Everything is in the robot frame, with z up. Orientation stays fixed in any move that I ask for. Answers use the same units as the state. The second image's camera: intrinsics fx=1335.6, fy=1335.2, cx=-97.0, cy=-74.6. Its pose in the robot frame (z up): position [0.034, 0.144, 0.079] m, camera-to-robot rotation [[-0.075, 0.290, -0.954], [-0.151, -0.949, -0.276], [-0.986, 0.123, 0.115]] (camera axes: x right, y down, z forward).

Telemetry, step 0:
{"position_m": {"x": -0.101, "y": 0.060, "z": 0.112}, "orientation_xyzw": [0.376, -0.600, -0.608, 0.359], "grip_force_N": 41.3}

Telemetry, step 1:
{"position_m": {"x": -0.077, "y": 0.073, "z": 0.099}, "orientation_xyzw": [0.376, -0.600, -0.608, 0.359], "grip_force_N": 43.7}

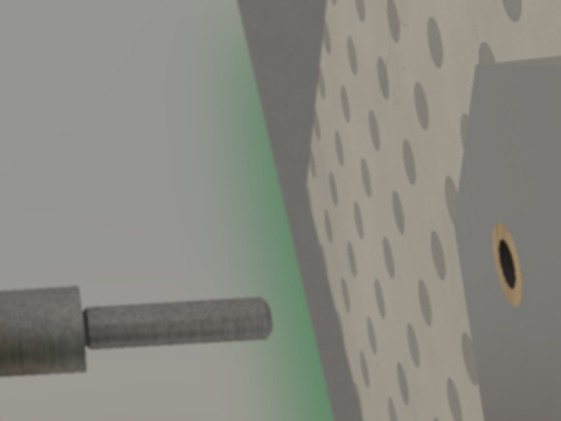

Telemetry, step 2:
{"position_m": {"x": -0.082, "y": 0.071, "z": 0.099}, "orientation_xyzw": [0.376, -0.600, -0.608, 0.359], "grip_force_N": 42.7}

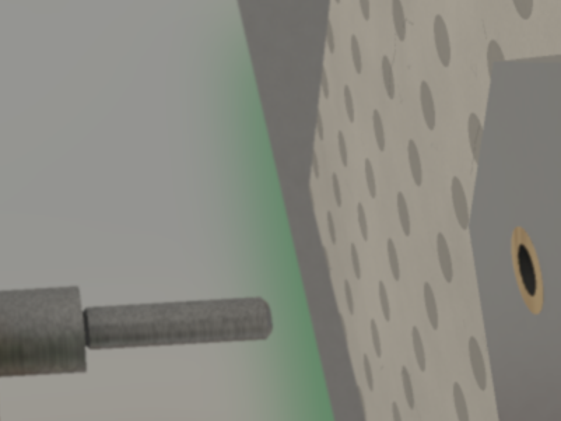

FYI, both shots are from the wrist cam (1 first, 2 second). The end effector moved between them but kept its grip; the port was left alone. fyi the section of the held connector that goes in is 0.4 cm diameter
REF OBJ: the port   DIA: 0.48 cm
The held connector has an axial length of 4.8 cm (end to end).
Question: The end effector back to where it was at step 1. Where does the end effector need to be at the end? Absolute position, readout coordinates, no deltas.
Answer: {"x": -0.077, "y": 0.073, "z": 0.099}
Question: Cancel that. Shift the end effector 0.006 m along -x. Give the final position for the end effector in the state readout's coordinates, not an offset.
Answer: {"x": -0.088, "y": 0.071, "z": 0.099}
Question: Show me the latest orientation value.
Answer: [0.376, -0.600, -0.608, 0.359]
